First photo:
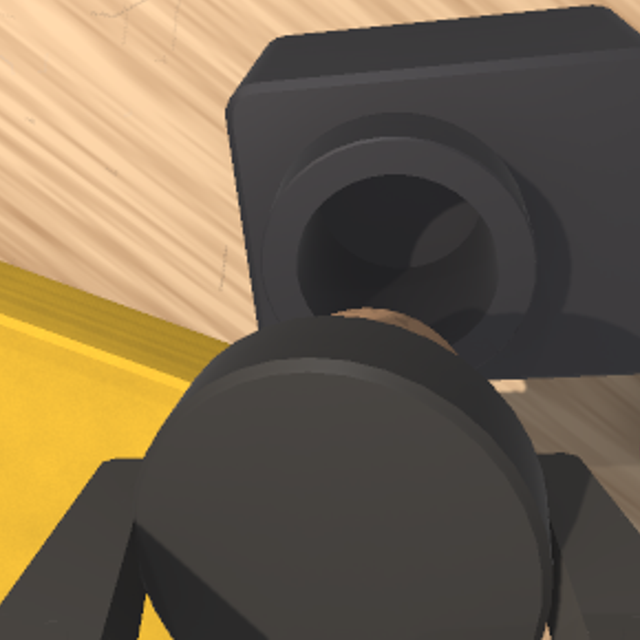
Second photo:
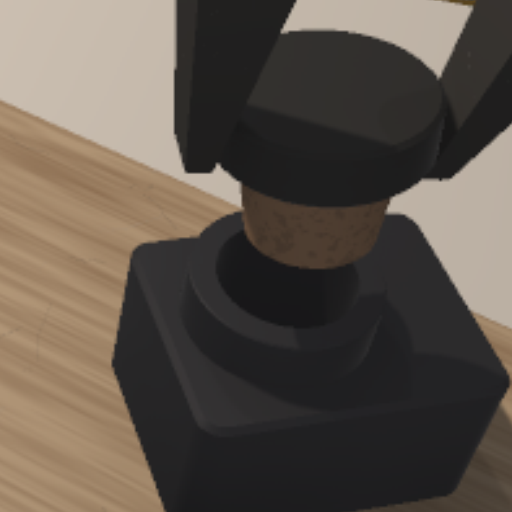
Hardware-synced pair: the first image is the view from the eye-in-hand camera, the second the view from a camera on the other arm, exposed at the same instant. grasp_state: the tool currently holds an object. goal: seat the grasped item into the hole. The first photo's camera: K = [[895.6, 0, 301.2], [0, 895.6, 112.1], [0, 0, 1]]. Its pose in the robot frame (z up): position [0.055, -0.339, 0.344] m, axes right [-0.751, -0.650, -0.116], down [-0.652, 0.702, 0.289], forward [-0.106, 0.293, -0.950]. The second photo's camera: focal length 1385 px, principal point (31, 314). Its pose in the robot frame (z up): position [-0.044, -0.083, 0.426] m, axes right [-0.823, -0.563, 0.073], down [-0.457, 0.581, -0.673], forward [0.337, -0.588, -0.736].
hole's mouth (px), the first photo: (396, 268)
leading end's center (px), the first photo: (375, 400)
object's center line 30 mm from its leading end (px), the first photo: (333, 548)
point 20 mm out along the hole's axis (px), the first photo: (394, 337)
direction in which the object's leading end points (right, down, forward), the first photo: [0.22, -0.19, 0.96]
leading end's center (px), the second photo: (310, 225)
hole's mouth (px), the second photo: (287, 274)
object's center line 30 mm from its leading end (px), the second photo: (326, 98)
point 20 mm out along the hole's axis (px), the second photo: (308, 206)
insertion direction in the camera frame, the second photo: [-0.07, 0.67, 0.74]
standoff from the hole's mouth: 22.4 mm
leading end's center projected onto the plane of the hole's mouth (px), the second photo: (286, 302)
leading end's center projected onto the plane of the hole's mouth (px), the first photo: (380, 315)
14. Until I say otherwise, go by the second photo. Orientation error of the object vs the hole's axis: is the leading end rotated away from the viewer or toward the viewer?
toward
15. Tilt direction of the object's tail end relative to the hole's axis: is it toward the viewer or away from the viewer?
away
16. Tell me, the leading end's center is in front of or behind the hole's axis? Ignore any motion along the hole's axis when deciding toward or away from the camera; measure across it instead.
in front
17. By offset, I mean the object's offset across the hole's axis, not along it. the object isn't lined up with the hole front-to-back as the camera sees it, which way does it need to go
back, away from the camera
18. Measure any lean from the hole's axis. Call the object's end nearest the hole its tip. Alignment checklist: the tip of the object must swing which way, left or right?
left
